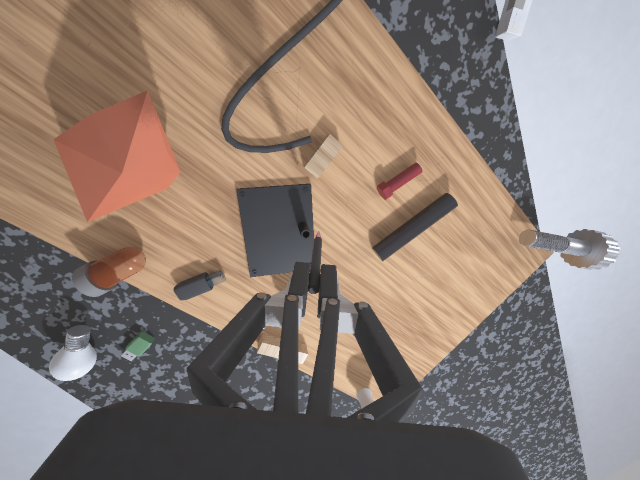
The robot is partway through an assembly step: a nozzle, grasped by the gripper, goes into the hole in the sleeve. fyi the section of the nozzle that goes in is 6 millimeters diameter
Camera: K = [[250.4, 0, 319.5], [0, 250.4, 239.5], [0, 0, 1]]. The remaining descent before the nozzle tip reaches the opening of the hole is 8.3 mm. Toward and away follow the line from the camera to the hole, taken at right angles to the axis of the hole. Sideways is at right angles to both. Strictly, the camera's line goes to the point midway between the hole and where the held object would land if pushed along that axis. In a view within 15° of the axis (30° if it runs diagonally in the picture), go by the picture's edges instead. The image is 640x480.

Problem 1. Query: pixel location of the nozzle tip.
(318, 231)

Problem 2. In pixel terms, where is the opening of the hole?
(306, 234)

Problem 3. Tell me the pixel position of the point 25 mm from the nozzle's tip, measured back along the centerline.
(317, 245)

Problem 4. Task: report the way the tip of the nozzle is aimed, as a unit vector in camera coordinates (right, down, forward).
[0.04, -0.46, 0.89]

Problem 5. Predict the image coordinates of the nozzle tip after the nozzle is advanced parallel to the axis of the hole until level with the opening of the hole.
(317, 228)

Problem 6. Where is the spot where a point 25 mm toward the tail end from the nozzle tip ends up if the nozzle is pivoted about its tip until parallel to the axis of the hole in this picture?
(324, 241)

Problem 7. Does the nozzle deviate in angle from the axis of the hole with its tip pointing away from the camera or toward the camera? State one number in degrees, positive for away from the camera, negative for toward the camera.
-2

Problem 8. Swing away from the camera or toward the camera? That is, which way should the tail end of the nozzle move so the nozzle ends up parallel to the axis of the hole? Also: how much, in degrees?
2 degrees toward

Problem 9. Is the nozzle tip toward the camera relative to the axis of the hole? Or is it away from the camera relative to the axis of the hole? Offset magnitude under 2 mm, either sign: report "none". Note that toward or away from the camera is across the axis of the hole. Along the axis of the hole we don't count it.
none

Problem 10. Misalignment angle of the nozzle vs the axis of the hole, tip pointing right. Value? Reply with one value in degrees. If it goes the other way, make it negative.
15

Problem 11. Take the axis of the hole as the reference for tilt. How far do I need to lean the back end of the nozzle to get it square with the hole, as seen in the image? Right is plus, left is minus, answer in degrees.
15°
